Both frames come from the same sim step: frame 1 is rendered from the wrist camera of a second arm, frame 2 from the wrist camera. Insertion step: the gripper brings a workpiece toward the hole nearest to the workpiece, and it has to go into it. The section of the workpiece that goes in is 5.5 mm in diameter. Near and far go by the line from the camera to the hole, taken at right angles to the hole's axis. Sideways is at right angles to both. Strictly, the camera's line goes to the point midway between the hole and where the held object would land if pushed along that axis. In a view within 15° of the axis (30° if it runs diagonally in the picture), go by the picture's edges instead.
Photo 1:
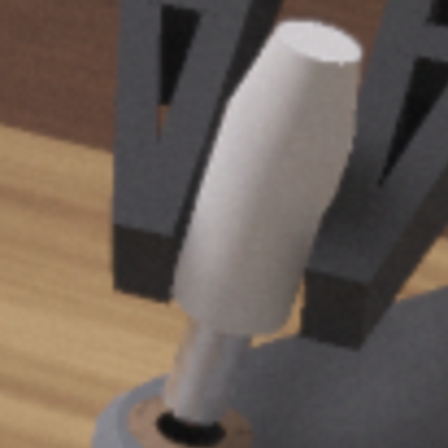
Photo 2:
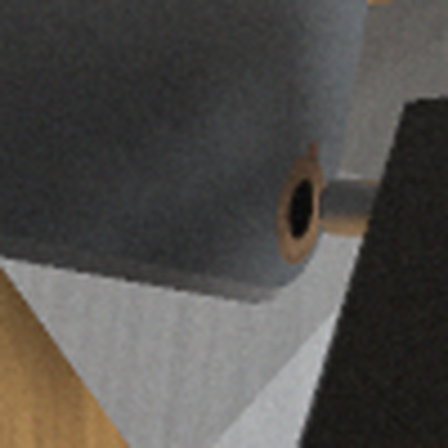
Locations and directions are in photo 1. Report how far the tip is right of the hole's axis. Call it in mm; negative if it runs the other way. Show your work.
Tip at (191, 410), hole at (190, 428)
Gap along the axis ≈ 2.5 mm
Pushed straight in, it lands at (187, 436)
Its miss has a component of 1.4 px left
Scale that way ≈ 11.98 px/mm
Offset = 1.4 / 11.98 = 0.1 mm
Answer: -0.1
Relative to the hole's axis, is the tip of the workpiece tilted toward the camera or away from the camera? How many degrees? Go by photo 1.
Away, 1°
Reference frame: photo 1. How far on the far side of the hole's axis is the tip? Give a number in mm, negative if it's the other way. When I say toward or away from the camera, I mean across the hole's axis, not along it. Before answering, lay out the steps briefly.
Photo 1: tip at (191, 410), hole at (190, 428)
Photo 2: tip at (326, 206), hole at (301, 209)
Let g be the gap along the axis, d the offset away from photo 1's camera, and s the offset to the right in photo 1
s ≈ -0.1 mm
In photo 1 it looks 1.5 mm out along the axis: 0.85 g + 0.53 d = 1.5
In photo 2 it looks 2.7 mm out along the axis: 0.88 g - 0.35 d - 0.32 s = 2.7
Solving: g = 2.5 mm, d = -1.2 mm
Answer: -1.2
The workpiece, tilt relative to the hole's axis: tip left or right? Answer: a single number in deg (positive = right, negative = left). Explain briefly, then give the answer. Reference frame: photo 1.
Tip at (191, 410)
30 mm back along its center line: (301, 92)
If it were straight, that would be at (249, 77)
The difference has a component of 53.7 px right
At about 13.34 px/mm, that's 53.7 / 13.34 = 4.0 mm
Its back end leans asin(4.0 / 30) = 8° that way, so its tip points left
Answer: -8
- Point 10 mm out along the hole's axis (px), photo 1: (207, 326)
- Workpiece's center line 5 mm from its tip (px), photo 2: (365, 208)
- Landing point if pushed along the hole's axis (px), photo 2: (306, 202)
